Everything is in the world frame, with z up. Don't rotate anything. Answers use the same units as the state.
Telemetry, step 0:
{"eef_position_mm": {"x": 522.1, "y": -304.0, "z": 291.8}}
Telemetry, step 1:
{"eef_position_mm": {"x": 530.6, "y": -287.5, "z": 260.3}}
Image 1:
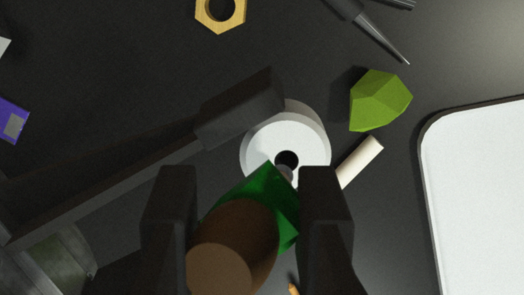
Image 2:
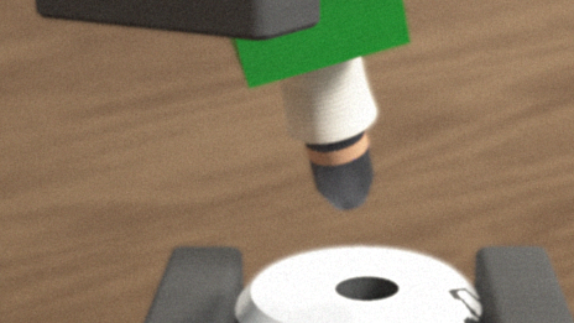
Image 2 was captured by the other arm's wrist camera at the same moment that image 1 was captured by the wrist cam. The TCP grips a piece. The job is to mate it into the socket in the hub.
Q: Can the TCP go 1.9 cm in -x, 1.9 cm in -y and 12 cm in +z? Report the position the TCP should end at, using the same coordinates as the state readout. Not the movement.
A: {"x": 511.6, "y": -306.5, "z": 380.3}
